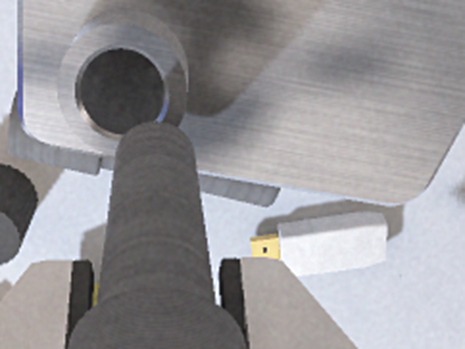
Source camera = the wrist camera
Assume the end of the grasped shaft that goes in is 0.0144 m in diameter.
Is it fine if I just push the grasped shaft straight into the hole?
Not yet. Swing the grasped shaft's tail end 3.0° left and 2.5° away from the camera, pivoting on its leading end. Move the grasped shaft 7.7 mm left and 9.1 mm towards the camera. Then slide it straight in.
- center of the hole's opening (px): (121, 95)
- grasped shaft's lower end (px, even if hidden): (154, 159)
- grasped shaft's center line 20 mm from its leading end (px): (155, 214)
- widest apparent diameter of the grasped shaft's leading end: 70 px
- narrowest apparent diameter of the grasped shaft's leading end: 66 px
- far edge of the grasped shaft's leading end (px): (148, 190)
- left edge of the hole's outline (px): (79, 86)
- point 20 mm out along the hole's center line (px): (108, 146)
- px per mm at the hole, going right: 5.9
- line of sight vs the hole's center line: 20.9°
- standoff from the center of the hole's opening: 2.1 mm
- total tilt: 3.8°
